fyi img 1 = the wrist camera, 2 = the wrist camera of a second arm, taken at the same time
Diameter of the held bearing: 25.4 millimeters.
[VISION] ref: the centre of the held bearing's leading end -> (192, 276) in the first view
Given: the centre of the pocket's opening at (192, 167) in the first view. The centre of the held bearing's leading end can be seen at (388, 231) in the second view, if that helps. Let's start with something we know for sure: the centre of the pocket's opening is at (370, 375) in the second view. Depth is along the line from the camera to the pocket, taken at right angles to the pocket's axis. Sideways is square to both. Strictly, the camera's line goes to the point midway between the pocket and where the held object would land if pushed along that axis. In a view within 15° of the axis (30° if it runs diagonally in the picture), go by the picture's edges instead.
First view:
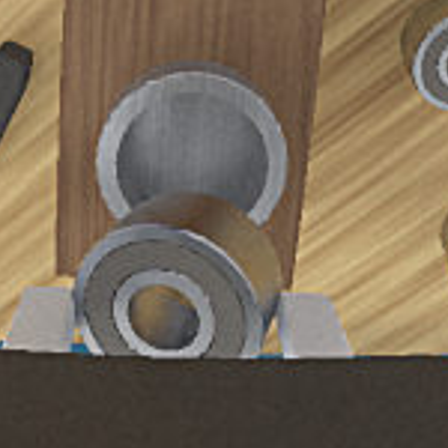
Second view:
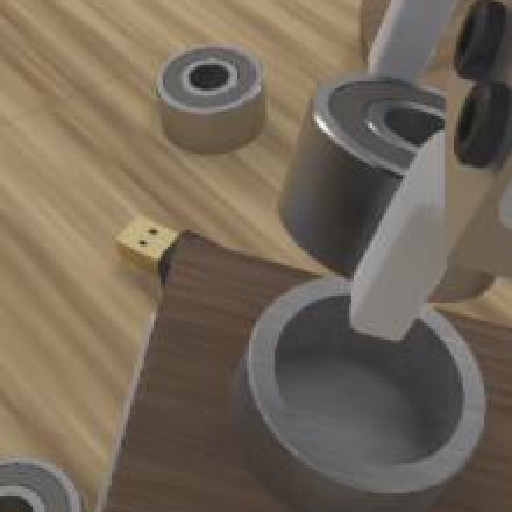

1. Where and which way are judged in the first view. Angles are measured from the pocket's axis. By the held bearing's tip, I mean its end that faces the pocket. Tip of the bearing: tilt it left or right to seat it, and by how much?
Left by 18°
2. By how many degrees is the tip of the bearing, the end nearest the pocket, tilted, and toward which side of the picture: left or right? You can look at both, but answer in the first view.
18° to the right
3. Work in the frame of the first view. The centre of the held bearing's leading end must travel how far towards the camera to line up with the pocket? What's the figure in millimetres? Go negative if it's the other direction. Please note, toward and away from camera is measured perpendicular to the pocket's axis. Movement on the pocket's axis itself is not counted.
7.0
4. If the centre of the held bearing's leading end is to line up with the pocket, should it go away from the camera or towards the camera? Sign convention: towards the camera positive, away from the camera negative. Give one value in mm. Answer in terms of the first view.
7.0
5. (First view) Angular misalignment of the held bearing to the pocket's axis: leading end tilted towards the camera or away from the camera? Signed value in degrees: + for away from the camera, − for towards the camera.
2
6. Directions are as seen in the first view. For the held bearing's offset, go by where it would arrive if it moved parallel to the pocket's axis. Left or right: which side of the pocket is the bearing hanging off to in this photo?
left
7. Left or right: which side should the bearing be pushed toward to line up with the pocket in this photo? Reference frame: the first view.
right
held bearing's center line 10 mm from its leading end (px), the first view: (169, 308)
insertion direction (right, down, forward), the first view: [0.00, -0.22, 0.98]
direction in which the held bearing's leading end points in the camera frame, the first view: [0.31, -0.20, 0.93]
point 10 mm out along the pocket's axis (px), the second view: (396, 333)
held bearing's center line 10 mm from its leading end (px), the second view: (419, 153)
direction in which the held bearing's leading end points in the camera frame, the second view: [-0.27, 0.80, 0.54]
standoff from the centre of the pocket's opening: 27.3 mm
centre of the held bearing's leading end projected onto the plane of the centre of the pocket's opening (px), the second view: (319, 362)
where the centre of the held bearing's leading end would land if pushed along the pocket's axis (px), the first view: (189, 206)
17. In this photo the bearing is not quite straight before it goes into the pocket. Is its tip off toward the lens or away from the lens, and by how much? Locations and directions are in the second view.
Toward the lens, 17°
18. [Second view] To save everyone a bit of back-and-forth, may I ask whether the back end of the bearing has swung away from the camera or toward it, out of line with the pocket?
Away
